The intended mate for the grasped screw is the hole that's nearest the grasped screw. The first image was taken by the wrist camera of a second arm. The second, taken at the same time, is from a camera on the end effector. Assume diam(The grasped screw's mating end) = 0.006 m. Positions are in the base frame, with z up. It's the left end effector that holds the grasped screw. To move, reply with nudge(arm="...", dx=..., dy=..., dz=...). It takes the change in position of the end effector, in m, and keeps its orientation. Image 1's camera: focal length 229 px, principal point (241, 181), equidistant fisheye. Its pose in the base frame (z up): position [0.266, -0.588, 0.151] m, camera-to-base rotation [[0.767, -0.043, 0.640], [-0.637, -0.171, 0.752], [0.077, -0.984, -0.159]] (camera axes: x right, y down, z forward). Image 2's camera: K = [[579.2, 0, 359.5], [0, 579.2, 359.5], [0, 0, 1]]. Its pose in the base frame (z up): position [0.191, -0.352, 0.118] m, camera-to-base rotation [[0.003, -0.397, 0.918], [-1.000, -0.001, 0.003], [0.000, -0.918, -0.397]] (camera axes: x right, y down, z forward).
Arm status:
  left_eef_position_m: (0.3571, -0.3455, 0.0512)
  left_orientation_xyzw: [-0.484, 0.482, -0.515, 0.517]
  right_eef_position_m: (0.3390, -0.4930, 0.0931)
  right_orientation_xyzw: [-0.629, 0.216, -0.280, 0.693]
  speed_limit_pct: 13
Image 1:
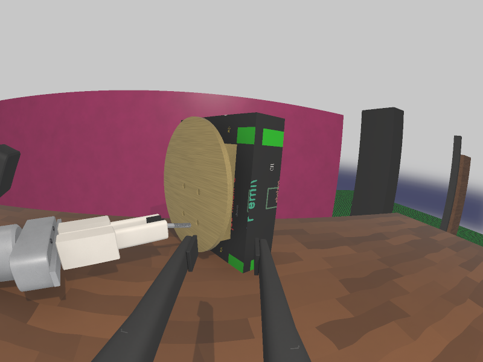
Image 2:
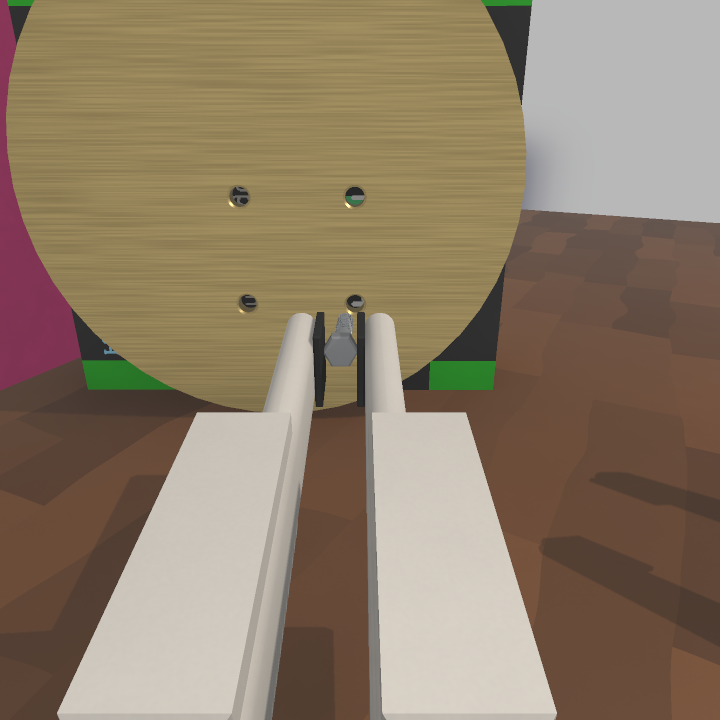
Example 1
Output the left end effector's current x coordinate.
0.3571 m
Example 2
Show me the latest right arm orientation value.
[-0.629, 0.216, -0.280, 0.693]
